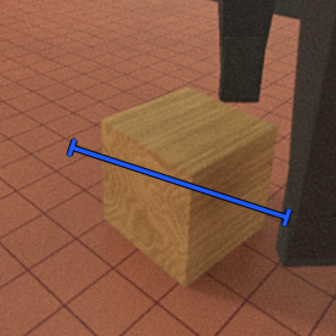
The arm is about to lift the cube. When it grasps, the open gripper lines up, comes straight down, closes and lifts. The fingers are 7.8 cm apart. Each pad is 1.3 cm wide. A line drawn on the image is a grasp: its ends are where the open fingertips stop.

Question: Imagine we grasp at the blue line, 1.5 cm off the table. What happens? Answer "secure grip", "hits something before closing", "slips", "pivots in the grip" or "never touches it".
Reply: secure grip
